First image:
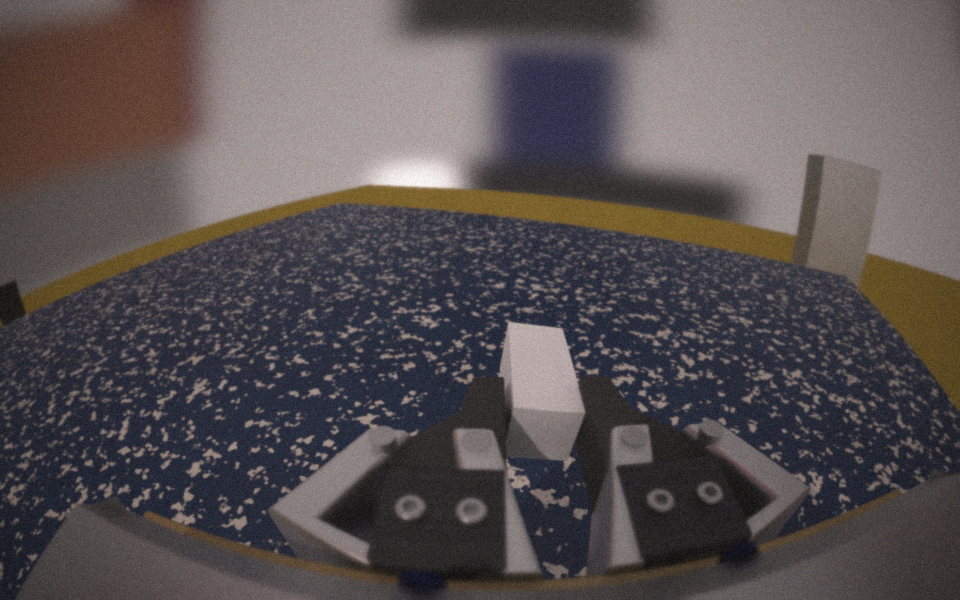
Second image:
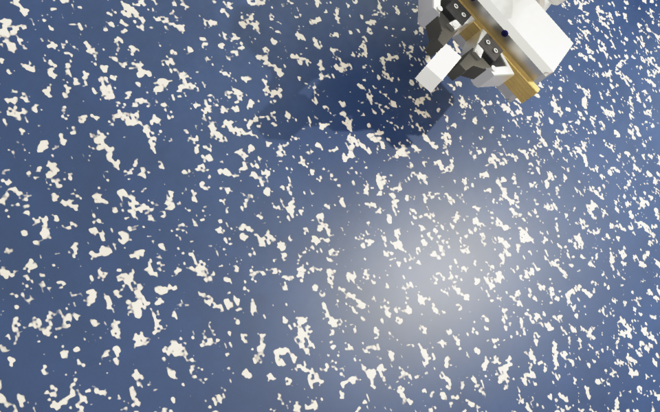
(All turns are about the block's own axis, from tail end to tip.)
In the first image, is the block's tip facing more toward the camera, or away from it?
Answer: Away
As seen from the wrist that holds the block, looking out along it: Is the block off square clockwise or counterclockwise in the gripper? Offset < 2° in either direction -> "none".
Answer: Clockwise
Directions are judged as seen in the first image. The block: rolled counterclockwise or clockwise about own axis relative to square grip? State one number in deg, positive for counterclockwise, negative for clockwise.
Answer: -7
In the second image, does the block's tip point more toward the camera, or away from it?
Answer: Toward
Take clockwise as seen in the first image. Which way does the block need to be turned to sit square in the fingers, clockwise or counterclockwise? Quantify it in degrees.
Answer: Counterclockwise, 7°
